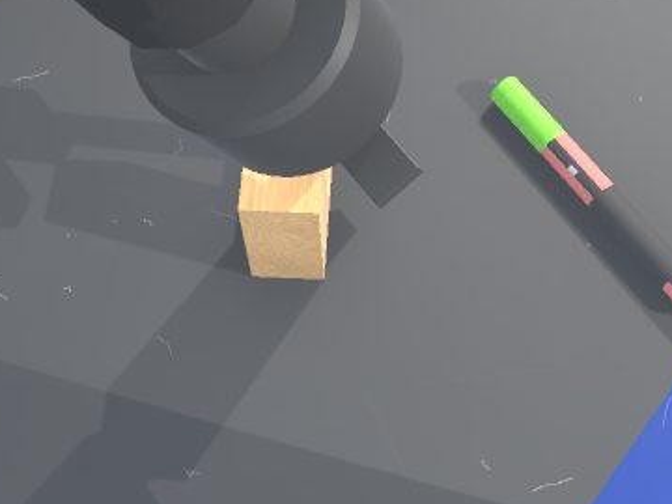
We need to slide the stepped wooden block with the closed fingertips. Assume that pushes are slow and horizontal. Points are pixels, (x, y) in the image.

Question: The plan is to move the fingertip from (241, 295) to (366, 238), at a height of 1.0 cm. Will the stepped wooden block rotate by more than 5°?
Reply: Yes
